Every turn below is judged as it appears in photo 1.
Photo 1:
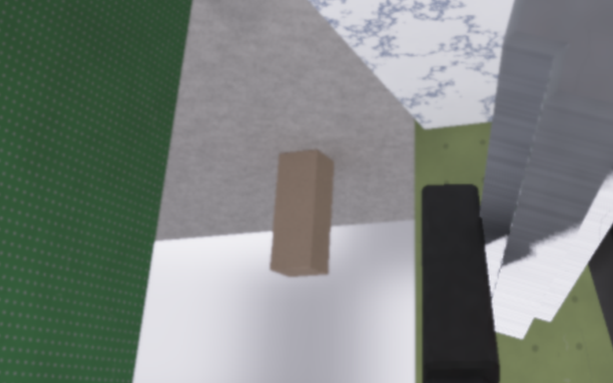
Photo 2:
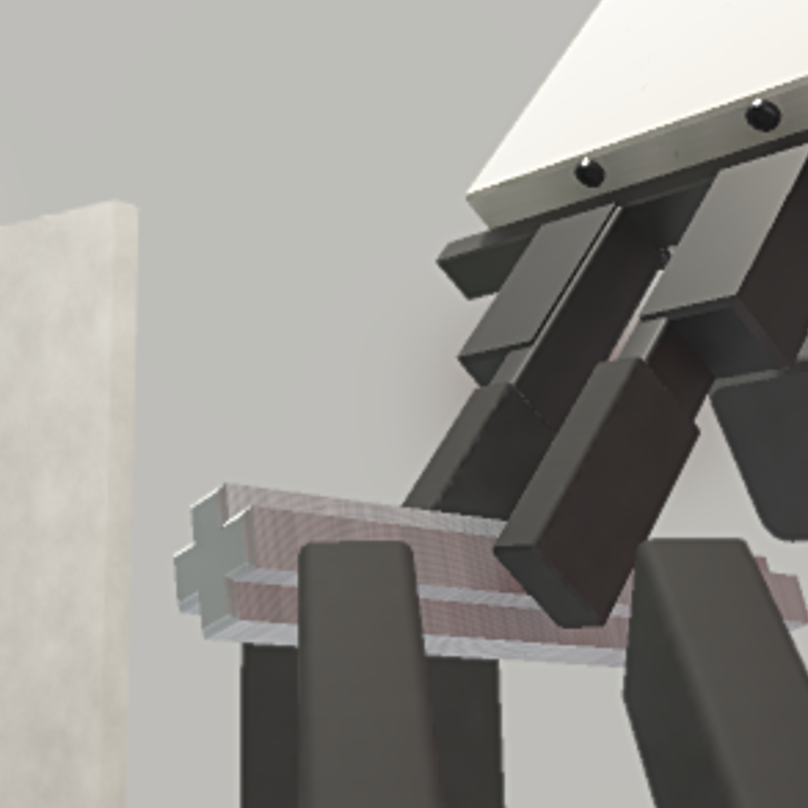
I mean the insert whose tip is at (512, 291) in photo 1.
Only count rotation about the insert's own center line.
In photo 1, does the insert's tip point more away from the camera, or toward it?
away
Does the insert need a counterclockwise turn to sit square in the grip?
yes
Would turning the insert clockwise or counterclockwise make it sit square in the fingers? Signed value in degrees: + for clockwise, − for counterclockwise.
-17
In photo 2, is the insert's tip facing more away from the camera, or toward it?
toward
